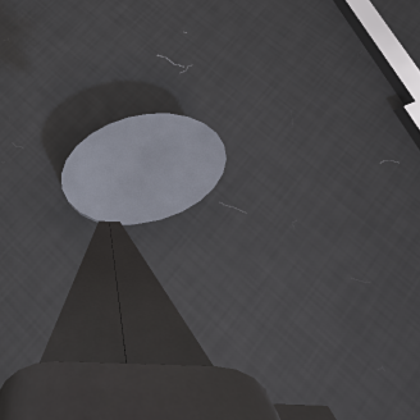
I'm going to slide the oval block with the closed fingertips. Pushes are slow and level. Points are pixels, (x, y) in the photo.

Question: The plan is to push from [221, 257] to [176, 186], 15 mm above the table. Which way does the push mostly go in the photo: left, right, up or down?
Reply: up

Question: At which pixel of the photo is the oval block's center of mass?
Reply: [139, 171]

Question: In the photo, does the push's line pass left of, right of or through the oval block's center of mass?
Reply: Right of it

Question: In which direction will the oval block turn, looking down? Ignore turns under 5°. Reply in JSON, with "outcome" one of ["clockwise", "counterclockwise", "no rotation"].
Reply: {"outcome": "counterclockwise"}
